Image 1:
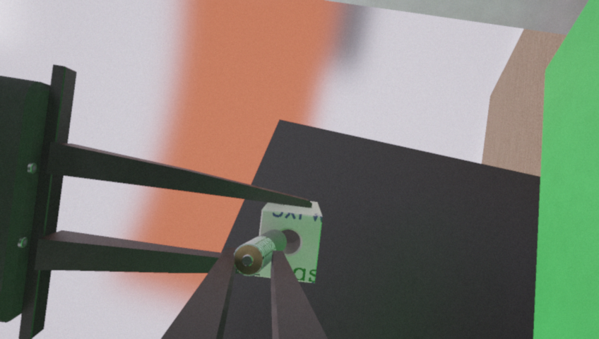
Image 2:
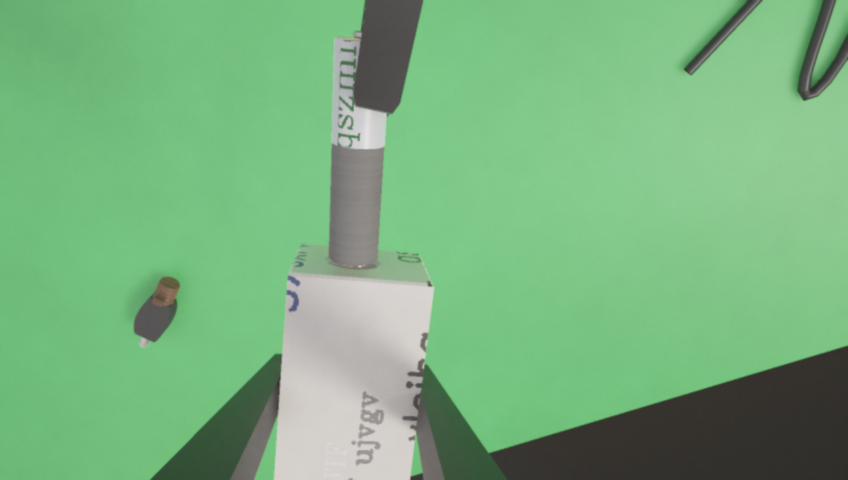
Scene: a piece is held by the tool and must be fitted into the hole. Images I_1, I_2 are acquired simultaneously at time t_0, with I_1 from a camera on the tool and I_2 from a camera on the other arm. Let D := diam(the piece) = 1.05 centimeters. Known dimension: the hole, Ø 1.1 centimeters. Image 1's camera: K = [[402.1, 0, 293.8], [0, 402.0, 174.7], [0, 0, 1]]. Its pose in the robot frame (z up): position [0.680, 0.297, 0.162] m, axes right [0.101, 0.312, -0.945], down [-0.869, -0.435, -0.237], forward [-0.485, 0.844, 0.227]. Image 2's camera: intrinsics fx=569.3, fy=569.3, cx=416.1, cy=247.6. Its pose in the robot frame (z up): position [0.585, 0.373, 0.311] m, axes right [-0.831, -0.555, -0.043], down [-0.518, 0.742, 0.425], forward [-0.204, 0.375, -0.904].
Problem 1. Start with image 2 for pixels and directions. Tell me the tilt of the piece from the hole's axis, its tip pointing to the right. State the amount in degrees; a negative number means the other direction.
2.5

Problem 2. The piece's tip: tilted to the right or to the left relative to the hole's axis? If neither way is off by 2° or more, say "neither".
right

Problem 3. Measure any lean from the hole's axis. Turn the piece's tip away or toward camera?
toward

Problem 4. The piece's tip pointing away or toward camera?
away

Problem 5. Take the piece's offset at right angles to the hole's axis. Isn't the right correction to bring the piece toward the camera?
No
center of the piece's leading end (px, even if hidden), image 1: (274, 241)
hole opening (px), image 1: (287, 242)
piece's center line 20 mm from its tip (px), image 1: (264, 248)
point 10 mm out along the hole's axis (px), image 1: (287, 247)
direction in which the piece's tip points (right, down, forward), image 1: [0.15, 0.03, 0.99]
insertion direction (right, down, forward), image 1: [0.02, -0.03, 1.00]
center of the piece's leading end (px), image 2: (353, 257)
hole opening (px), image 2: (352, 261)
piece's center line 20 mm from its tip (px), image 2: (357, 165)
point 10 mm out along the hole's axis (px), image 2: (356, 217)
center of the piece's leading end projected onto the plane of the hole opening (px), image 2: (352, 268)
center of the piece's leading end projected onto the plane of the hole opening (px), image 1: (275, 240)
